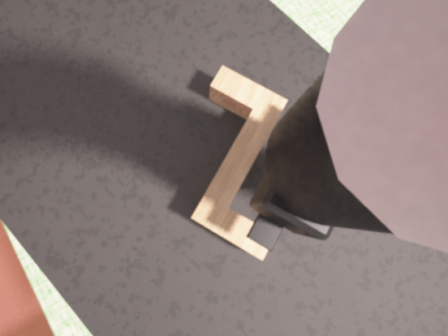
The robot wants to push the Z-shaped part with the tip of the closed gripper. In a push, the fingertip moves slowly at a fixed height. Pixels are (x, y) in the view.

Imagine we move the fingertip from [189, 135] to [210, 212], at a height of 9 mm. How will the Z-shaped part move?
It slides, and turns counterclockwise by about 15° (seen from above).

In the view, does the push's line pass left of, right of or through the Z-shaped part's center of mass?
Left of it

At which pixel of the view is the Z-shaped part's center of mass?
[238, 159]

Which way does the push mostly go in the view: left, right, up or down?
down
